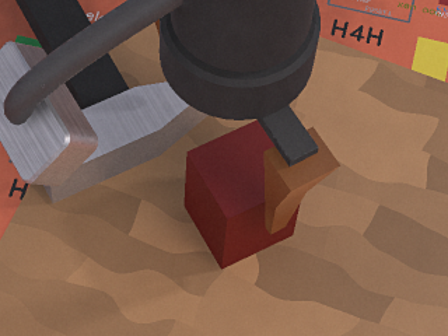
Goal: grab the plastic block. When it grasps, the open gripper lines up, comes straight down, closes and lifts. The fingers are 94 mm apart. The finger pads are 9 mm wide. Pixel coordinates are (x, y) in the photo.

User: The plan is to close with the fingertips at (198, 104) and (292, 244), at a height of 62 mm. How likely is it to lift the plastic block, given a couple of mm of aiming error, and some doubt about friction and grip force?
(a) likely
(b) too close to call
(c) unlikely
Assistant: b
